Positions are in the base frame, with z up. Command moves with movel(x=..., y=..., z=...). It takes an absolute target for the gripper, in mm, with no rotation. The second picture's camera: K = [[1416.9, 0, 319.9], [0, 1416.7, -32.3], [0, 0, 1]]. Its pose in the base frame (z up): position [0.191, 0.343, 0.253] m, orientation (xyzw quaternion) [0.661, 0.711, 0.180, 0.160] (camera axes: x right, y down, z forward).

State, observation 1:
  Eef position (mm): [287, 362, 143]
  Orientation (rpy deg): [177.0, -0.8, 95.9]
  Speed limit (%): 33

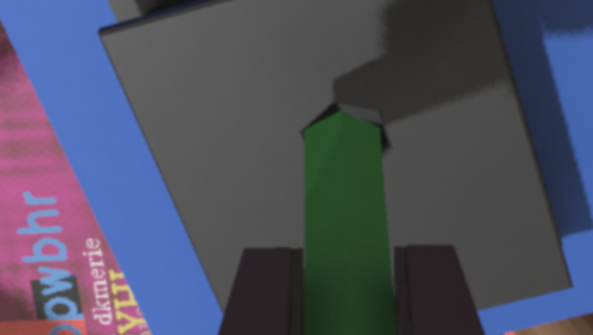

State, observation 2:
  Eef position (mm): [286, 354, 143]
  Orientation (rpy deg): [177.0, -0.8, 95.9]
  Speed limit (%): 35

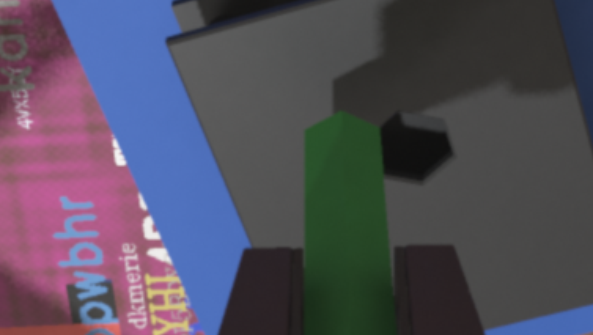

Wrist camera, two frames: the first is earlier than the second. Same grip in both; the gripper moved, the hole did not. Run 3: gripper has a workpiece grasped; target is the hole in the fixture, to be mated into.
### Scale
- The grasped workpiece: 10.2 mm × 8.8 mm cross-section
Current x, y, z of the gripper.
[286, 354, 143]
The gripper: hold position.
movel(x=286, y=354, z=143)
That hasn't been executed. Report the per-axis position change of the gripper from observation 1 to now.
[-1, -8, 0]
